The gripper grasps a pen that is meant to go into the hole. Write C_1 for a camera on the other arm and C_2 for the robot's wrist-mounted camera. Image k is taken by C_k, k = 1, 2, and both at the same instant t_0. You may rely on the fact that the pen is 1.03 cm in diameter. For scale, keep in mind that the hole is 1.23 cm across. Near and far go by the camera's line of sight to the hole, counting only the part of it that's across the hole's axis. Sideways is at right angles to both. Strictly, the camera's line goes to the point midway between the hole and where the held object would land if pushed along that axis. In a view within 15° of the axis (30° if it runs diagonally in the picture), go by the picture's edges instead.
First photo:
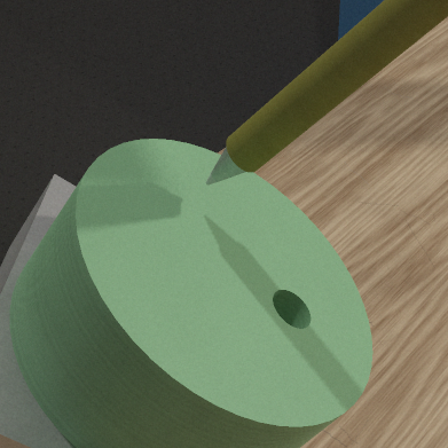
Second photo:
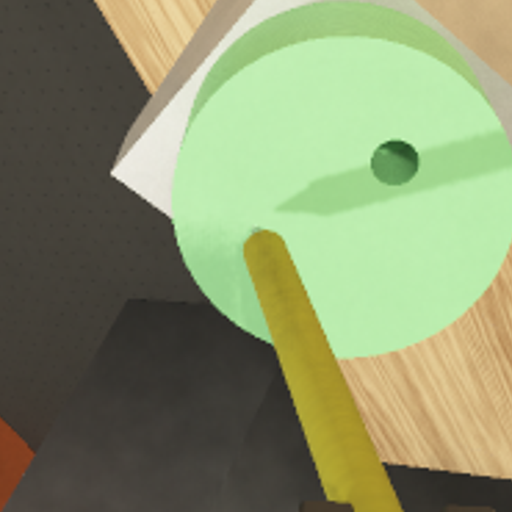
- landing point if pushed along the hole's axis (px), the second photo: (256, 215)
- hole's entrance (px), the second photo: (395, 162)

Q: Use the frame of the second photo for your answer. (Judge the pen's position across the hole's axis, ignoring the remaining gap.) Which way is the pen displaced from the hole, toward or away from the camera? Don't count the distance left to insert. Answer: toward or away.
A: away
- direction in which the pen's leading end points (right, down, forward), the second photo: [-0.25, -0.39, 0.89]
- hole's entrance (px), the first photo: (292, 309)

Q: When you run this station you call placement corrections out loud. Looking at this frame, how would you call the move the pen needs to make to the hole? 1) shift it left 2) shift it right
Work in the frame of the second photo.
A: 2

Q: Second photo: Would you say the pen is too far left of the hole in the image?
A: Yes
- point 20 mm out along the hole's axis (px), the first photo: (340, 262)
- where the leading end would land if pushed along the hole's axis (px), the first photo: (192, 201)
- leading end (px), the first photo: (207, 183)

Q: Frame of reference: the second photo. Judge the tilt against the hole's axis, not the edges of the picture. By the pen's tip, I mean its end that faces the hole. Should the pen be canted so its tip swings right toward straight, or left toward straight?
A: Right

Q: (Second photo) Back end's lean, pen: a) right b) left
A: a
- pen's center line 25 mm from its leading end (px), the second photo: (272, 269)
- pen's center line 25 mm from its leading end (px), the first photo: (272, 128)
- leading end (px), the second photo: (255, 227)

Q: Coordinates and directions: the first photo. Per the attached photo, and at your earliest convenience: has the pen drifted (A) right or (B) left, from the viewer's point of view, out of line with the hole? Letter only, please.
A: B

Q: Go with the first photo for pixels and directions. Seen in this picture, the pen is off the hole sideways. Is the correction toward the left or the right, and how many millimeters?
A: Toward the right, 37 mm
